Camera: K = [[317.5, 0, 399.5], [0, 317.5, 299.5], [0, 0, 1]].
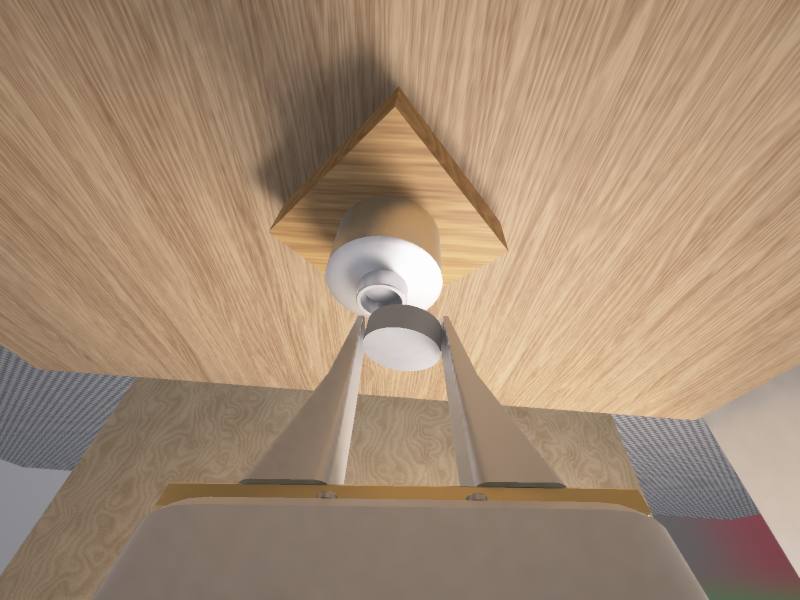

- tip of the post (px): [381, 302]
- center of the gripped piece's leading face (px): [404, 328]
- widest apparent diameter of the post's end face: 49 px
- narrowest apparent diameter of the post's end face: 33 px
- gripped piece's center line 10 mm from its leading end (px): [401, 345]
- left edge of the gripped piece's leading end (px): [368, 322]
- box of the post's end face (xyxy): [356, 284, 406, 318]
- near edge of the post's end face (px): [382, 284]
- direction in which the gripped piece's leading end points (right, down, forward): [0.14, -0.74, 0.65]
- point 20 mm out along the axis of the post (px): [378, 329]
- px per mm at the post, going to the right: 1.7
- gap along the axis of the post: 31.8 mm
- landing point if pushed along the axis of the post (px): [407, 281]
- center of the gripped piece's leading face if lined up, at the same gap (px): [375, 347]

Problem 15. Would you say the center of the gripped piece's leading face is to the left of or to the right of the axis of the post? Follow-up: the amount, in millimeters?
right, 13.3 mm

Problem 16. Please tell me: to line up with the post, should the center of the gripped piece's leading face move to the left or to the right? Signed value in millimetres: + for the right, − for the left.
-13.3

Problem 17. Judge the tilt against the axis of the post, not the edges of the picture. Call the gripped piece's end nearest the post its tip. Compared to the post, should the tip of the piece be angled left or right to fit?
Left.

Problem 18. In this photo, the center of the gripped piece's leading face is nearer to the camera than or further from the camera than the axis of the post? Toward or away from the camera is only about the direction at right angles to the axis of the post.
nearer

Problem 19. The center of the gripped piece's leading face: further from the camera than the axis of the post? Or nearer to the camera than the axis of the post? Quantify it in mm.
nearer, 18.6 mm
